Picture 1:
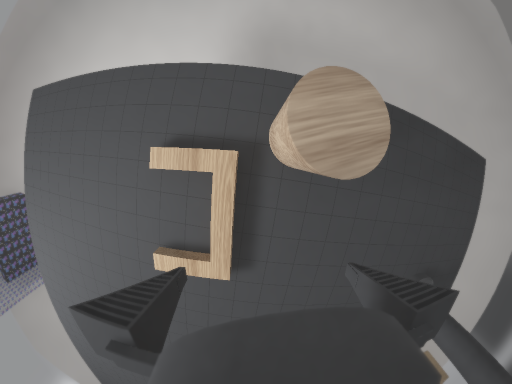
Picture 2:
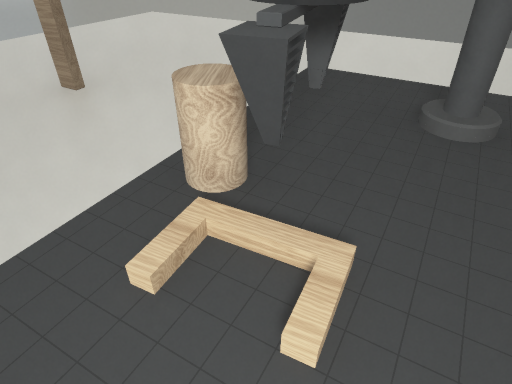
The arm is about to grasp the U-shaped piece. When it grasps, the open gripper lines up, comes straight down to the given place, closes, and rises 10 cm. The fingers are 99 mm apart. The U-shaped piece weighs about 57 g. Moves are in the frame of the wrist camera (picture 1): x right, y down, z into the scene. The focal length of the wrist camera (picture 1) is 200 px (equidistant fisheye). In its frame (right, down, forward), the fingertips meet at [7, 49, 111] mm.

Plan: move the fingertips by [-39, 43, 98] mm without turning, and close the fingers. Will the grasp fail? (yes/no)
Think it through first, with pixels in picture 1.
Open fingertips: [185, 272] and [272, 274]
Their height above the table: 5 mm
Way in: a finger hits the U-shaped piece at [181, 274].
Answer: yes

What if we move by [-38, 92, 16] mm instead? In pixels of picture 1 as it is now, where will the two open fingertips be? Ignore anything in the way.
[165, 351] and [278, 359]

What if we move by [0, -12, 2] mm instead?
[185, 253] and [345, 250]

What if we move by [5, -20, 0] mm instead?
[191, 242] and [355, 238]

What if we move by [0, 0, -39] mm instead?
[159, 305] and [377, 296]

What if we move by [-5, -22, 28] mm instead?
[190, 229] and [326, 228]

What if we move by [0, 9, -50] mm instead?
[152, 334] and [385, 323]

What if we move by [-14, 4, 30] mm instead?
[182, 261] and [312, 261]

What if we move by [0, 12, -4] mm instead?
[186, 293] and [345, 288]
